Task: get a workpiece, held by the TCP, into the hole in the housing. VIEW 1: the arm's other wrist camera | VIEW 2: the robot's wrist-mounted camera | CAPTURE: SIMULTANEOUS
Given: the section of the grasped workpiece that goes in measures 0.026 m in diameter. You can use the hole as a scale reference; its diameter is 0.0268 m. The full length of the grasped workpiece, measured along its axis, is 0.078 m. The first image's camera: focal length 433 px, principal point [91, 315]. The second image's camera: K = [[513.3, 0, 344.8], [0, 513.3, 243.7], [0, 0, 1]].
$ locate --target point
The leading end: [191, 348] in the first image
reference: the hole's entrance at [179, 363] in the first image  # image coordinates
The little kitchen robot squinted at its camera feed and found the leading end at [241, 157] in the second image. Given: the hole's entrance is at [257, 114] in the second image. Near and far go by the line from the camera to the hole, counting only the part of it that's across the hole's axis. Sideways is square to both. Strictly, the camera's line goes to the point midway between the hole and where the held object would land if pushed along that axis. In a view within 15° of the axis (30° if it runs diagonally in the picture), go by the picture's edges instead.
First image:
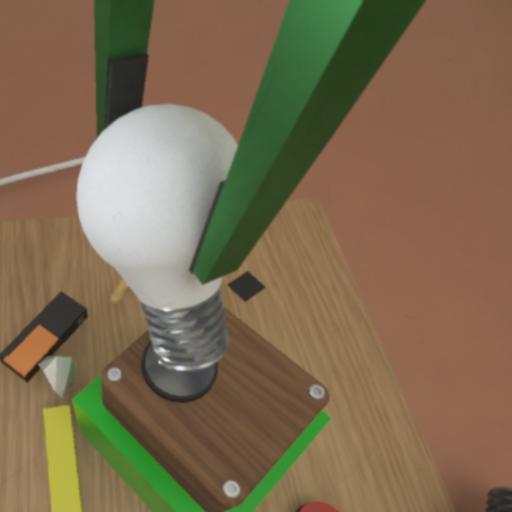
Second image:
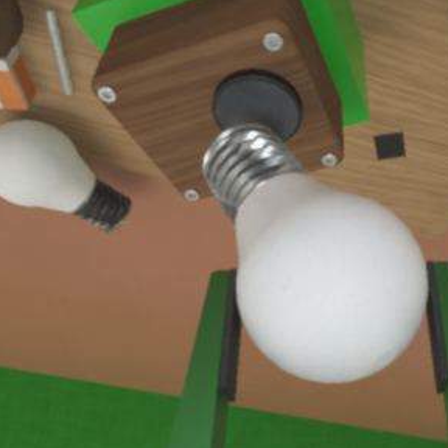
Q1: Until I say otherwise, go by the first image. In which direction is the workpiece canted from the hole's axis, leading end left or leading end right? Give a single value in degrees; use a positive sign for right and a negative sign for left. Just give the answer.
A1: 23
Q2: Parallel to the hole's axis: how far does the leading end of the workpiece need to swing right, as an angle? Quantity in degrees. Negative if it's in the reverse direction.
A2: -23
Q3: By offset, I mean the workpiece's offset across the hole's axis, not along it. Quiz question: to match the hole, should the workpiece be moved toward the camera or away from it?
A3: Away from it
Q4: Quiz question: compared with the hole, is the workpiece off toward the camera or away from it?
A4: Toward it
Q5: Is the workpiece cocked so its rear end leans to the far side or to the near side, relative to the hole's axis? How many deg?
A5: 19 deg to the far side
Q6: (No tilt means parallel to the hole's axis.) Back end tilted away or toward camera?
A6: away
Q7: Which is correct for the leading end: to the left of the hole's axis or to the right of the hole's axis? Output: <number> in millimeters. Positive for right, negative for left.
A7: 1.9
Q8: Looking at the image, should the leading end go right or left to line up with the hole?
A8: left
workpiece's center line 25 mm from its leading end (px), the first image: [178, 287]
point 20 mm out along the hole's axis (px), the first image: [187, 340]
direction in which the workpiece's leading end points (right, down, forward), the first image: [0.27, 0.80, 0.53]
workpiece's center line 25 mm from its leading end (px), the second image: [277, 209]
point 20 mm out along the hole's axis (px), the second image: [252, 157]
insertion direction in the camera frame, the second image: [-0.03, -0.80, 0.59]
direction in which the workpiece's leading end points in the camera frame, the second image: [-0.52, -0.66, 0.54]
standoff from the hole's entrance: 20.8 mm
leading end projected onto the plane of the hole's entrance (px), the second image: [246, 112]
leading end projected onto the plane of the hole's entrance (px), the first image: [182, 371]
